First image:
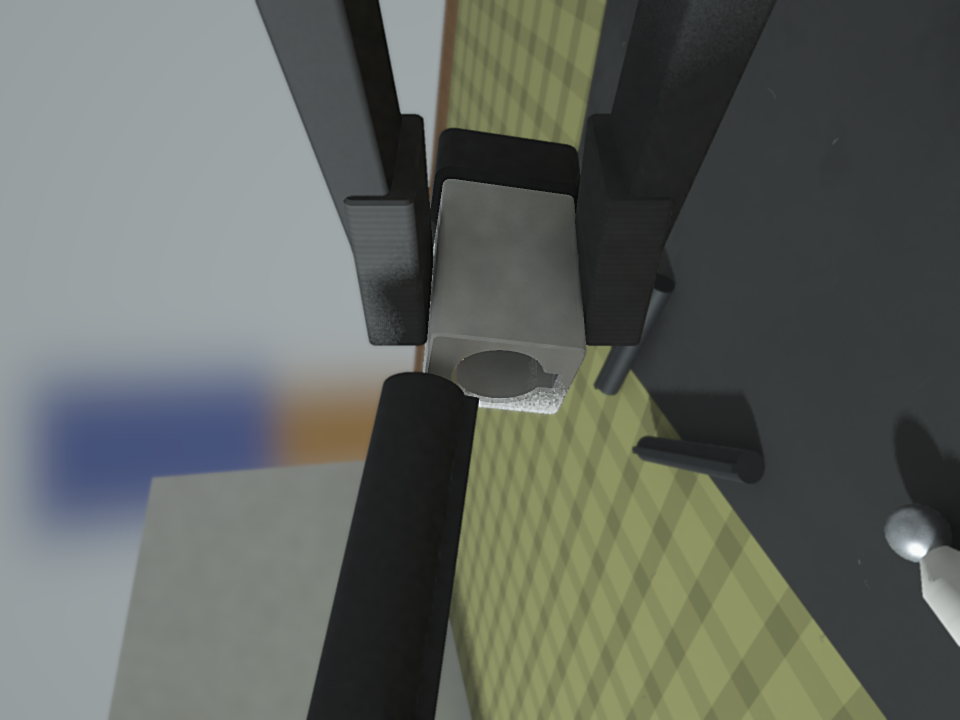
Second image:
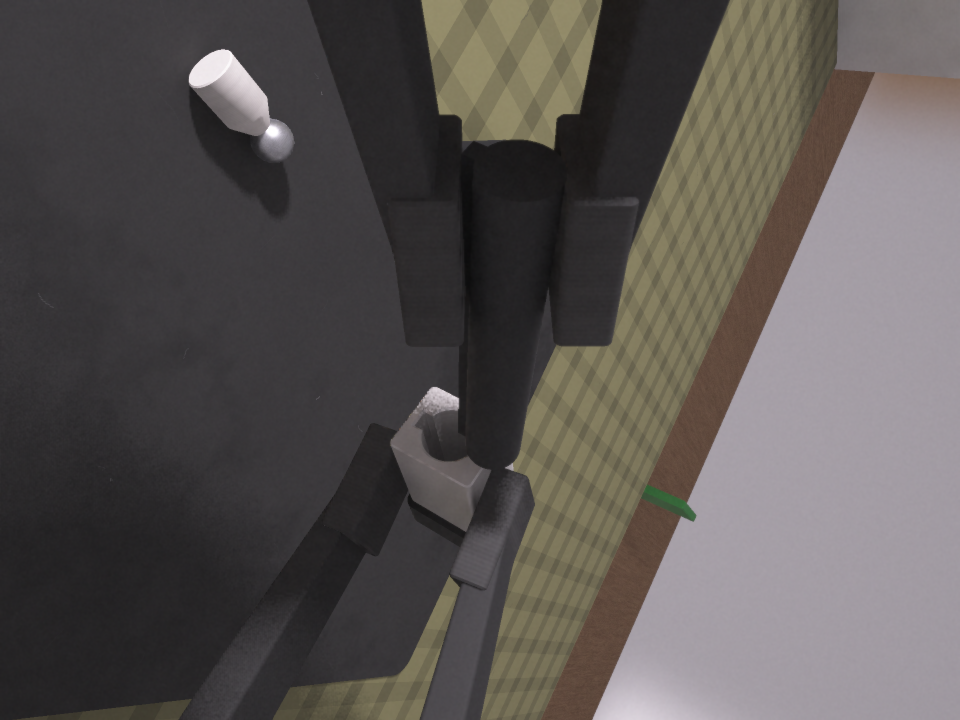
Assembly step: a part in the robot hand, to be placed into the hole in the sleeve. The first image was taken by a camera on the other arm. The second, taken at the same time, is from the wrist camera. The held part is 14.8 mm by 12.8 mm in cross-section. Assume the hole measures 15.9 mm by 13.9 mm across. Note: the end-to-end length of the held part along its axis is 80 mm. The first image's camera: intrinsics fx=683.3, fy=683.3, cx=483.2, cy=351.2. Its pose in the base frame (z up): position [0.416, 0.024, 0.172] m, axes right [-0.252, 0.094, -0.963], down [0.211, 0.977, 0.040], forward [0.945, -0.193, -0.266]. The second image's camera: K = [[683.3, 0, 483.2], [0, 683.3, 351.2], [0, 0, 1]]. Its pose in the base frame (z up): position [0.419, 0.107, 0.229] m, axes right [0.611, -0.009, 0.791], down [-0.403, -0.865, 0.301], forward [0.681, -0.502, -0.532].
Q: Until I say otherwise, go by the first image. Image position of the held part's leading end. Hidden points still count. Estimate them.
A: (423,393)
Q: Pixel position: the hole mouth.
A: (499,378)
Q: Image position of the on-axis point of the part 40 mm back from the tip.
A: (369,679)
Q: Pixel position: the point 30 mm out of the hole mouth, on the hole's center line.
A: (498,570)
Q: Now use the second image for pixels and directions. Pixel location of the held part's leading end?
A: (492,444)
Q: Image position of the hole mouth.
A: (449,434)
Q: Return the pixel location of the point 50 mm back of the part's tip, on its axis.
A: (506,307)
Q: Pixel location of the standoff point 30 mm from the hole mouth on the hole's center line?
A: (432,364)
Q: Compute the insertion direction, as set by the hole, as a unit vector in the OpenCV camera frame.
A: [0.07, 0.57, 0.82]
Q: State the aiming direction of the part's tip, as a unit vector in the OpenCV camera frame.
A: [-0.04, 0.58, 0.82]
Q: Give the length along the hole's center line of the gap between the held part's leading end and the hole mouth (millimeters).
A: 3 mm
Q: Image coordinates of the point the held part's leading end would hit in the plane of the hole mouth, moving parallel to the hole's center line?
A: (493,450)
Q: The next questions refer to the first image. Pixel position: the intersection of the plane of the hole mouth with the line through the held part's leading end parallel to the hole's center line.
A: (425,375)
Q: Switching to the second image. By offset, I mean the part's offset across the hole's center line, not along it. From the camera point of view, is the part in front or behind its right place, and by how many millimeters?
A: In front, 7 mm
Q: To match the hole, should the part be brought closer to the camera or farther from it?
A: Farther
